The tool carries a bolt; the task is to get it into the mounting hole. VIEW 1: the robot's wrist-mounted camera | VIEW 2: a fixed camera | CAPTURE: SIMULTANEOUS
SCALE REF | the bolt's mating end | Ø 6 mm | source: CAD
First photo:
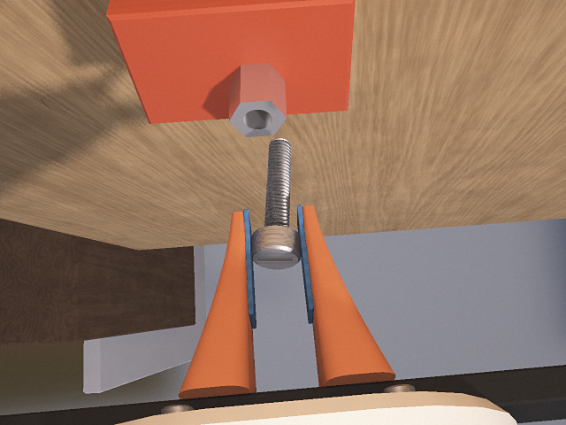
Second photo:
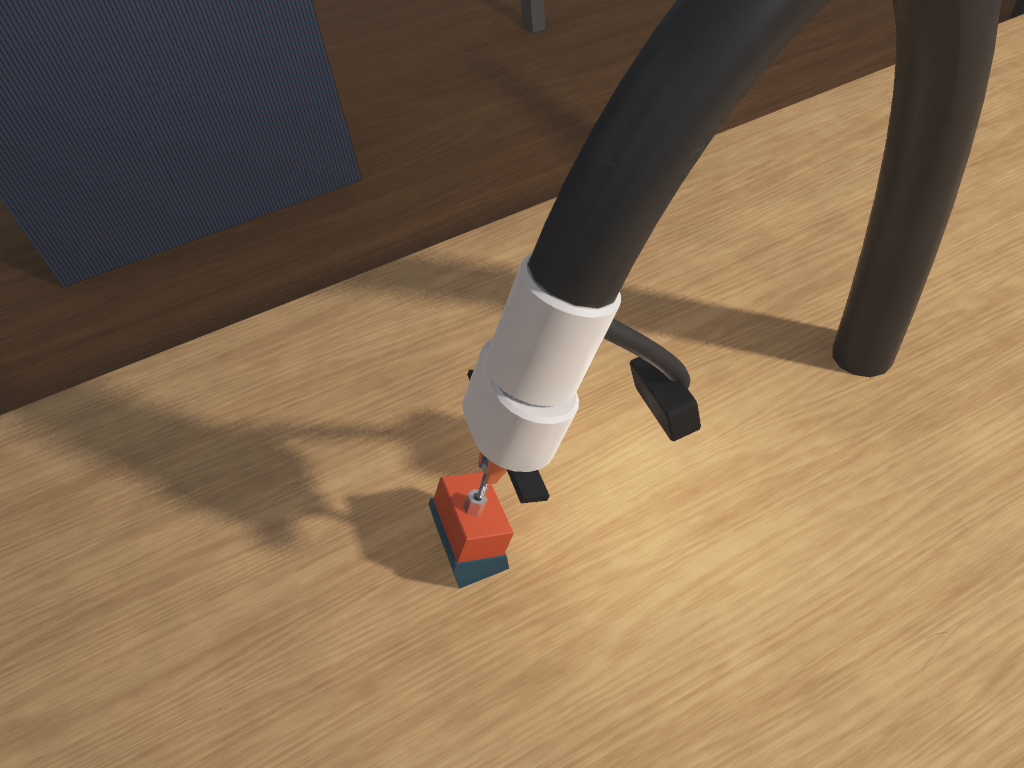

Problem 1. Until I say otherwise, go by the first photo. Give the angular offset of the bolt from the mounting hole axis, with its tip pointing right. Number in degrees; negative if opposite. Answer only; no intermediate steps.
4
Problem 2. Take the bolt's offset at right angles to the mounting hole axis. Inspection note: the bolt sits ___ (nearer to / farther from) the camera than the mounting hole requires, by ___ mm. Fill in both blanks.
Farther from, 1.3 mm
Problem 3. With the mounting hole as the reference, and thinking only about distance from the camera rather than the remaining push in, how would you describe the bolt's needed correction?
Closer to the camera
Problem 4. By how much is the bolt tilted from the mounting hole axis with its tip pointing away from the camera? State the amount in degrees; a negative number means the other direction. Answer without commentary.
-1
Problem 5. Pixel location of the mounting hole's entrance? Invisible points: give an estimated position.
(257, 119)
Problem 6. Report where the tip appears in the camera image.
(280, 144)
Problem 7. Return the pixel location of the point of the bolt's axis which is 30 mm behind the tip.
(276, 247)
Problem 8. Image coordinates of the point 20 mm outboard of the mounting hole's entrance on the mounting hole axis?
(258, 180)
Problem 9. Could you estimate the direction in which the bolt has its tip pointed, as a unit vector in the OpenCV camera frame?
[0.03, -0.85, 0.53]
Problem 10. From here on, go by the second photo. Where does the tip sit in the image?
(480, 496)
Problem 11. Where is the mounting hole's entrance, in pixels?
(477, 496)
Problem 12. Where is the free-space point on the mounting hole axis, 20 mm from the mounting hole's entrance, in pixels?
(484, 479)
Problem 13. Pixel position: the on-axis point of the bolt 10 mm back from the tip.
(483, 486)
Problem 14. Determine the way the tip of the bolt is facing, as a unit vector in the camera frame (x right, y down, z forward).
[-0.24, 0.78, 0.58]
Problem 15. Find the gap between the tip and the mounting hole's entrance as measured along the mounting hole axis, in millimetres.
7.7 mm
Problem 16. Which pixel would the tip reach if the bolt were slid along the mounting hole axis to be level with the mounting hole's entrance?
(478, 502)
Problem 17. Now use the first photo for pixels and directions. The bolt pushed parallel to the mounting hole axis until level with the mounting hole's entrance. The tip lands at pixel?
(279, 122)
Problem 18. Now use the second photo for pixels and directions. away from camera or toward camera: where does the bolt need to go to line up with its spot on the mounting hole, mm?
away from camera, 5.4 mm
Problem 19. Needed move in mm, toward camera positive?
-5.4 mm
